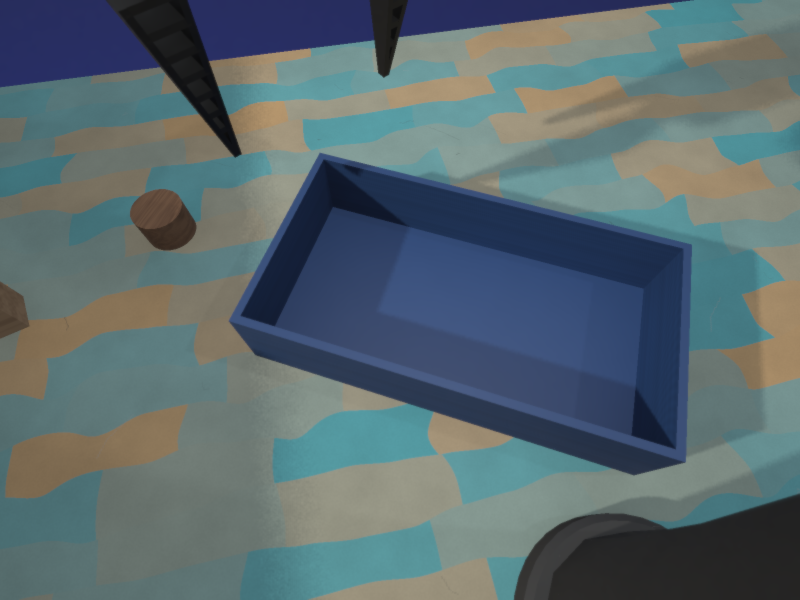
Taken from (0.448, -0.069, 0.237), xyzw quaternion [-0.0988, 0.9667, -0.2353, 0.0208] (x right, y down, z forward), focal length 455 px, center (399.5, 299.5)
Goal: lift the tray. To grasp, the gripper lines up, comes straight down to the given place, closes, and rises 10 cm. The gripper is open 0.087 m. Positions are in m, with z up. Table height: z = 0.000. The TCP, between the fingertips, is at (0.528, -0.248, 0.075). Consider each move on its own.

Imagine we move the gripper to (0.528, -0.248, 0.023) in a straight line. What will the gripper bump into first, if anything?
Nothing

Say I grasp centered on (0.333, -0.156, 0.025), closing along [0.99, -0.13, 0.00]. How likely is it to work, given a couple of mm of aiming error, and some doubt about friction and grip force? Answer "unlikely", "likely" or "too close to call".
likely

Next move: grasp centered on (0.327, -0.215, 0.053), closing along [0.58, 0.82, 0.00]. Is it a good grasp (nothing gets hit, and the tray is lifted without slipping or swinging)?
No

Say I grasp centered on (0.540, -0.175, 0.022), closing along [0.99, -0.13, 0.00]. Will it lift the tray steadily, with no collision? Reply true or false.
true

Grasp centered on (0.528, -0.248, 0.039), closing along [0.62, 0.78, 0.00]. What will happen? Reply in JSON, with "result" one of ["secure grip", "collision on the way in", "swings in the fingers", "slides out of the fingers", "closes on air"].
{"result": "slides out of the fingers"}

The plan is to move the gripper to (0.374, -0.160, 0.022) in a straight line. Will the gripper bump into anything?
Yes

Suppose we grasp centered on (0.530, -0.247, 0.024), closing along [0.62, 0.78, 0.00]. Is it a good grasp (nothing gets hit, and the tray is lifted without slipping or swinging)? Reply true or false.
false

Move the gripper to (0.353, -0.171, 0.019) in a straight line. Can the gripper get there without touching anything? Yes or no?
No

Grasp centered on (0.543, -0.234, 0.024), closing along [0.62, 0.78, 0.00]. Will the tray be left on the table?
Yes.

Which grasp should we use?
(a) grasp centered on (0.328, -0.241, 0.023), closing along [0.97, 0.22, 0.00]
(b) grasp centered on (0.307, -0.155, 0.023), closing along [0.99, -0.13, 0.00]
(b)

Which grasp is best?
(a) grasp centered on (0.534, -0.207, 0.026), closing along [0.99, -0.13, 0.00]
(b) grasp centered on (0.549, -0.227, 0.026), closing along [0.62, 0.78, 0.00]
(a)

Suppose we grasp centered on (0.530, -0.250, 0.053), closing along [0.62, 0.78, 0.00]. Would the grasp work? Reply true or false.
false

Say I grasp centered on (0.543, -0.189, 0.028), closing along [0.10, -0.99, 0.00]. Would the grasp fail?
Yes
